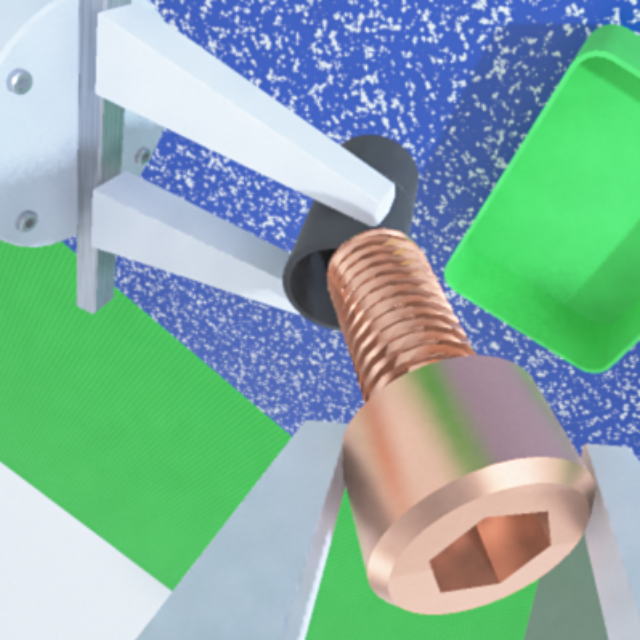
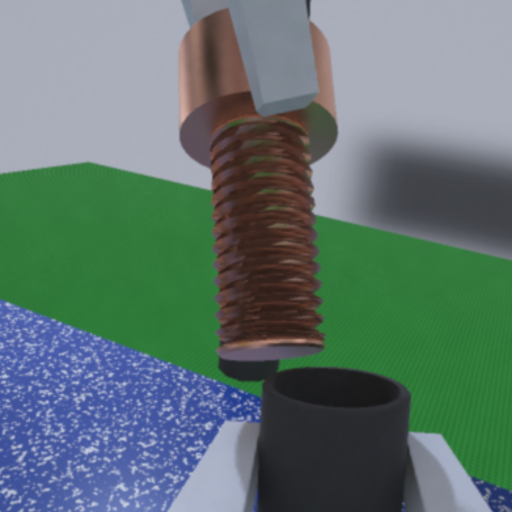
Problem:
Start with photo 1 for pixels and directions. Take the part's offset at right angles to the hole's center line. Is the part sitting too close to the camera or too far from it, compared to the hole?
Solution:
Too close
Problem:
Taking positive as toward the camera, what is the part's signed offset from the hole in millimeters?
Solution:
+10.9 mm
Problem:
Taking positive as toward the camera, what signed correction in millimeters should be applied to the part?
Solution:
-10.9 mm
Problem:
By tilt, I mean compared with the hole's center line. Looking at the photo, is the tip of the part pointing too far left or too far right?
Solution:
It's pointing too far left.
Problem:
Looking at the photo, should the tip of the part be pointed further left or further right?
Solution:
It should be pointed further right.
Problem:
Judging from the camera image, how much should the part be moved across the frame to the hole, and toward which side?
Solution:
5.8 mm toward the left
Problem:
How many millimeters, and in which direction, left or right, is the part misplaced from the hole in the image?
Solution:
5.8 mm, right
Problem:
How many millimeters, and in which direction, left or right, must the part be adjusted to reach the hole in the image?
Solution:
5.8 mm, left
